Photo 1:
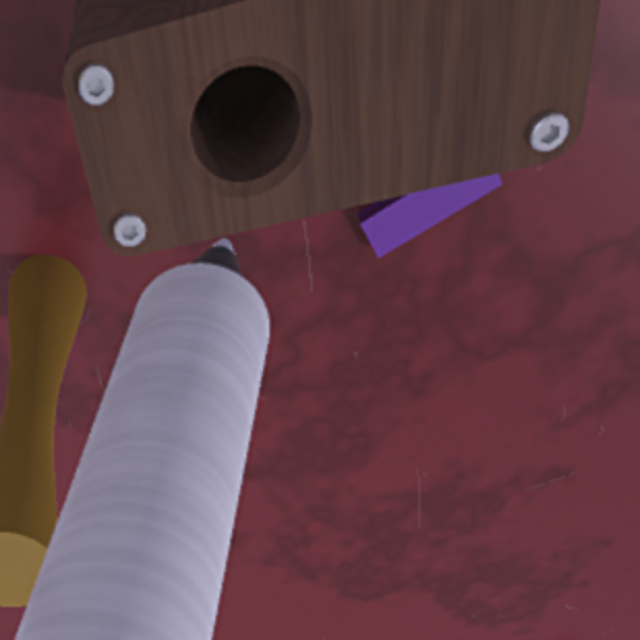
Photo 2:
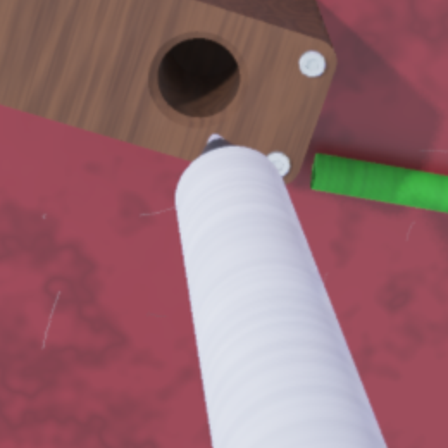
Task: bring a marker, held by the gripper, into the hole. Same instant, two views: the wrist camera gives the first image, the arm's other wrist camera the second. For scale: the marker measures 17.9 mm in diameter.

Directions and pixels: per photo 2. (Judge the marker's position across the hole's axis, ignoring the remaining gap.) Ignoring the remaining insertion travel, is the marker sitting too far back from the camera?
Yes.

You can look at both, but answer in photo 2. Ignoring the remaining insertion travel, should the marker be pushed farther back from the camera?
No.

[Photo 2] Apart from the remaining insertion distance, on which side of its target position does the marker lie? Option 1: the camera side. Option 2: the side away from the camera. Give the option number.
2

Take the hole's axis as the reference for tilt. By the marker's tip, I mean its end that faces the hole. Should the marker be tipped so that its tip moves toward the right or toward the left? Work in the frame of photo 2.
Its tip should move toward the right.

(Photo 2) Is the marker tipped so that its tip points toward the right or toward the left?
Its tip points toward the left.

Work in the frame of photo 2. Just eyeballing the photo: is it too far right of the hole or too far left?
It's too far right.

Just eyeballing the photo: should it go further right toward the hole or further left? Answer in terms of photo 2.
It should go further left.

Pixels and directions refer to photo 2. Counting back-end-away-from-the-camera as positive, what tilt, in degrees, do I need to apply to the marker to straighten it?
-4 degrees

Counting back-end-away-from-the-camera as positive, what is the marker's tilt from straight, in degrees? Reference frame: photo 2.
4 degrees
